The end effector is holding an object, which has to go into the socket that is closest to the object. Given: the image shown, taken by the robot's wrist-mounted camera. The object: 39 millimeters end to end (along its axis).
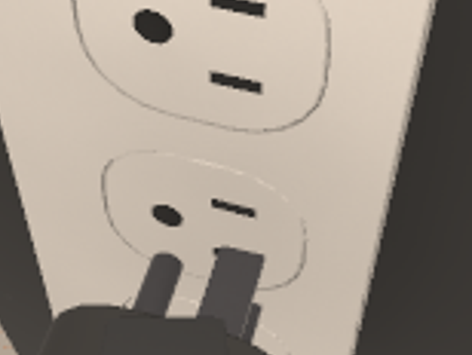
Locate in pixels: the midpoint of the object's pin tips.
(207, 269)
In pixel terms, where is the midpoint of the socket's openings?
(202, 224)
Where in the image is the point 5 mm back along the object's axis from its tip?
(197, 297)
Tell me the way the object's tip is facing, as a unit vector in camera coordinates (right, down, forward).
[0.27, -0.76, 0.59]
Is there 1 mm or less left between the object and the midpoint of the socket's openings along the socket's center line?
no
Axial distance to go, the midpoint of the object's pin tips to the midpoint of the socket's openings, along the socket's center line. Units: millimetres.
11.9 mm
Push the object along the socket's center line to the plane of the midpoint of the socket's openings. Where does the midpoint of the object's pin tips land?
(233, 206)
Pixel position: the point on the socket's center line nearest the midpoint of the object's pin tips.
(176, 285)
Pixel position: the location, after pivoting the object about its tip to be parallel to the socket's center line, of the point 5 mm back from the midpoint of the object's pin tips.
(196, 297)
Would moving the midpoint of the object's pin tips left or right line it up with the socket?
left
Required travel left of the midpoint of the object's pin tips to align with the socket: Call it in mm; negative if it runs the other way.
3.3
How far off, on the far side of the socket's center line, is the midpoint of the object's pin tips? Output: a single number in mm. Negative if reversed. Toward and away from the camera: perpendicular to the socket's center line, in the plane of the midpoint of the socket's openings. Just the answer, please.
-7.7
